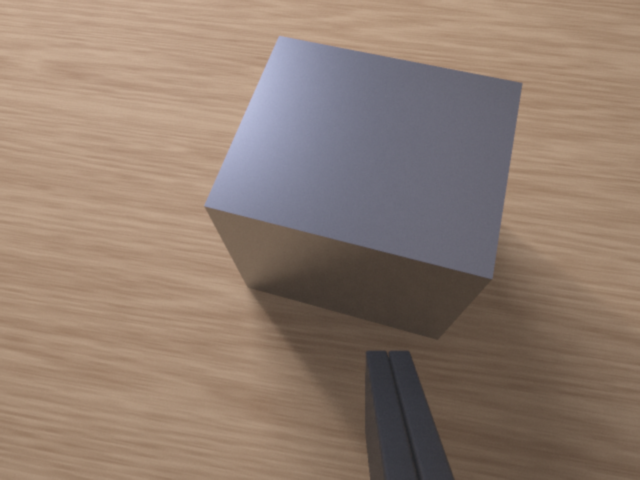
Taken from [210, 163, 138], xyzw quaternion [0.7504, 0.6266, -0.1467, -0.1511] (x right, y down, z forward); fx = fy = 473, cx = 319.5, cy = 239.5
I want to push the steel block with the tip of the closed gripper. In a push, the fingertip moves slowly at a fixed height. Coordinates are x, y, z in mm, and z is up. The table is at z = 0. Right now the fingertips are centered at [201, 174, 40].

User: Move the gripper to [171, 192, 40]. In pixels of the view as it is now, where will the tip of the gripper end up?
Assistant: [431, 239]

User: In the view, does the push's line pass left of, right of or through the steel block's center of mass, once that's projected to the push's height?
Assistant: Right of it

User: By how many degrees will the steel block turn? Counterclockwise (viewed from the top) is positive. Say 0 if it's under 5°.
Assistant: 19
